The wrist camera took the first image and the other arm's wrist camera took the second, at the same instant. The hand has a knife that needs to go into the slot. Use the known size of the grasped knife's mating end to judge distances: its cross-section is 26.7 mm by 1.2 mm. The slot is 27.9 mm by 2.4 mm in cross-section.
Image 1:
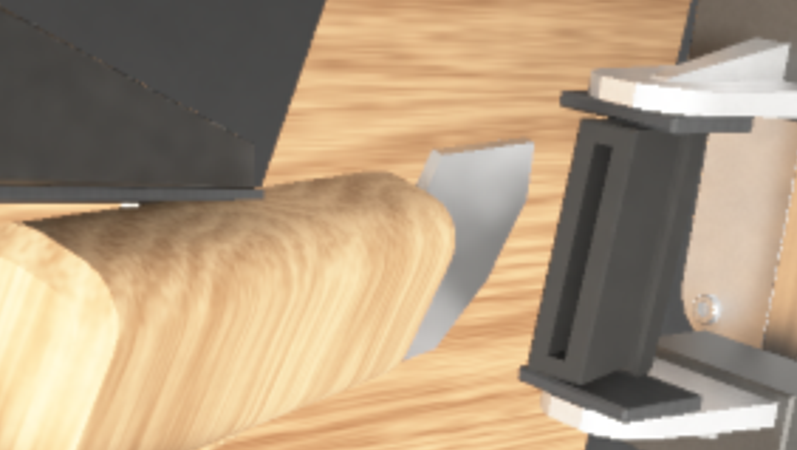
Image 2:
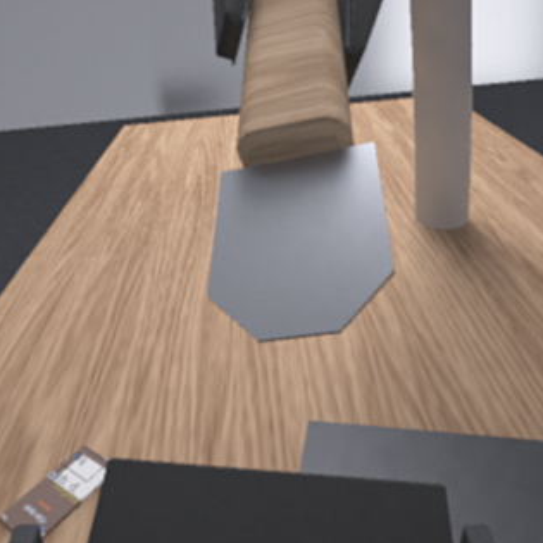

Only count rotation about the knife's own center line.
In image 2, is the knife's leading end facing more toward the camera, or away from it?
Toward

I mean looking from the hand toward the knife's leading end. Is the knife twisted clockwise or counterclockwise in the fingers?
Clockwise

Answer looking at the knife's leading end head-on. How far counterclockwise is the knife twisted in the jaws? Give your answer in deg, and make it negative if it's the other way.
30
